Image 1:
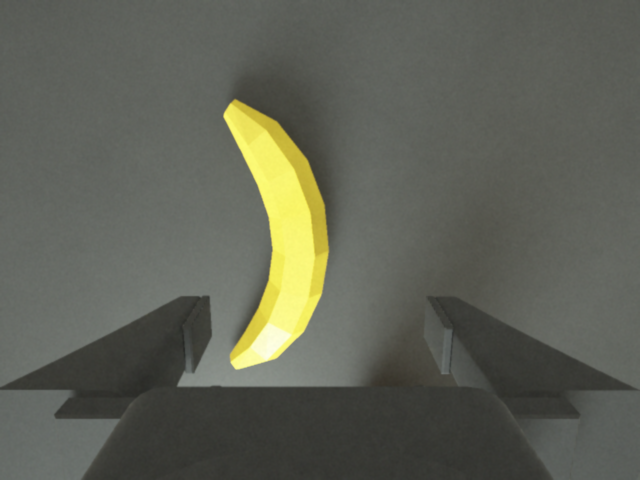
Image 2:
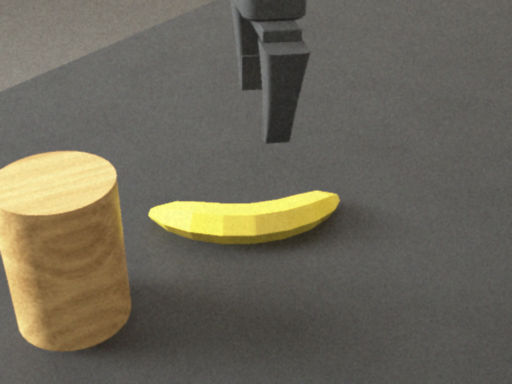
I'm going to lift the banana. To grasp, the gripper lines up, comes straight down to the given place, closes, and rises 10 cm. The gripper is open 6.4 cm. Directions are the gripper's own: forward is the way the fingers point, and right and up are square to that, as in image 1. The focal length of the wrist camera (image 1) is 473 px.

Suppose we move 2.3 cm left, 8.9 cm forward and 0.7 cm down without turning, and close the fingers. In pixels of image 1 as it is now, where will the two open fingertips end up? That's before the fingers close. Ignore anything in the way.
[204, 253] and [336, 254]

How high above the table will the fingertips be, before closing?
0.6 cm

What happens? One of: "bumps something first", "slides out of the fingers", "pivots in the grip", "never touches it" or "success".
success
